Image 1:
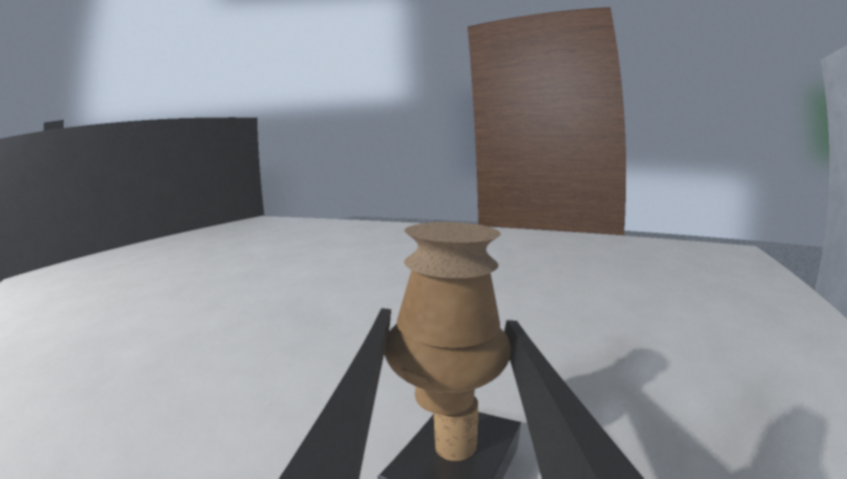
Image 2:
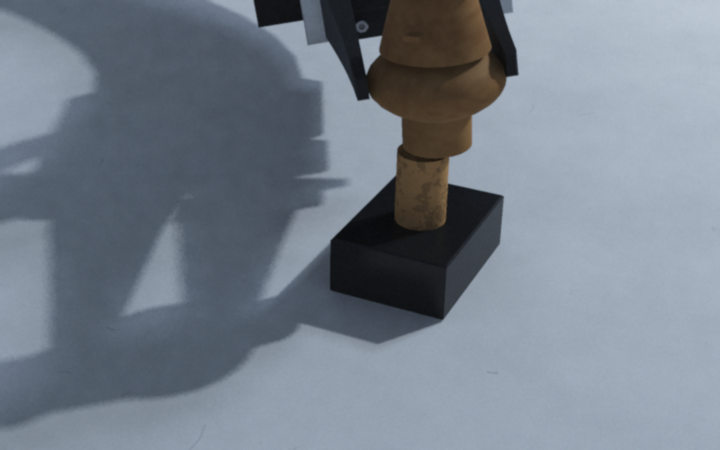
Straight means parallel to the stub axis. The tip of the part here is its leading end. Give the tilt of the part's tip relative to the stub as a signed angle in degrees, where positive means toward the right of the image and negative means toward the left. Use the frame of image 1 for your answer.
-4°
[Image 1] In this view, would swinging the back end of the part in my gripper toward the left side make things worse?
No
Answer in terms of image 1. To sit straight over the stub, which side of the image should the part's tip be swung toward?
Right
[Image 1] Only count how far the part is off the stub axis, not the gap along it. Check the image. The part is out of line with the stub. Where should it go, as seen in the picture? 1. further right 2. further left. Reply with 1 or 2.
1
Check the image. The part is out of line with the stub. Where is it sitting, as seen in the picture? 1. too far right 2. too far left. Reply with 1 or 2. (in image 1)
2
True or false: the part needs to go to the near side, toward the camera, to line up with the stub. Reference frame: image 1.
True
